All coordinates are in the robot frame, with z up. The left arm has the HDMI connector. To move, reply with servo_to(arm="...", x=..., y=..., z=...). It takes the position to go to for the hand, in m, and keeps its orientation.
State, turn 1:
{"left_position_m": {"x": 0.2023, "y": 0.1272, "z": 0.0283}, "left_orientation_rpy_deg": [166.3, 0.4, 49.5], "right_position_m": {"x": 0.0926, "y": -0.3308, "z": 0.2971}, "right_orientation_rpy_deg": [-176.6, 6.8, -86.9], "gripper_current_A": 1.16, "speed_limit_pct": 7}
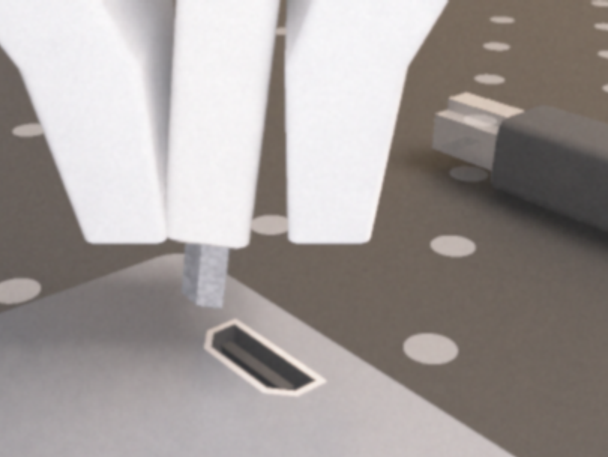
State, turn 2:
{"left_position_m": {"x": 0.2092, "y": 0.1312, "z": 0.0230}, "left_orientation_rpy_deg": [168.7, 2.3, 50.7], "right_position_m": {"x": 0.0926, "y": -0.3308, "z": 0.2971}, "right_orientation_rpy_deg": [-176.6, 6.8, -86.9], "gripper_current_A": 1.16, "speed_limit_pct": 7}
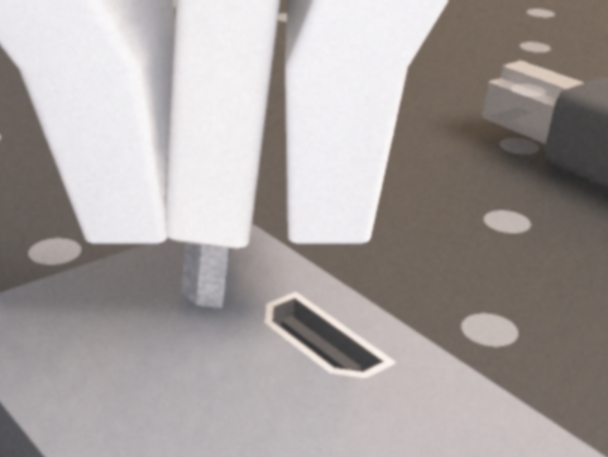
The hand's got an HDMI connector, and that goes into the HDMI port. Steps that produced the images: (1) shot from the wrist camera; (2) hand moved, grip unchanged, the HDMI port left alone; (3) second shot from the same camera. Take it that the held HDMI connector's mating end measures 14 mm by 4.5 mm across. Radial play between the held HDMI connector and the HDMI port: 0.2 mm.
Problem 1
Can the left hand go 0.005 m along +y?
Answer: servo_to(arm="left", x=0.2092, y=0.1362, z=0.0230)
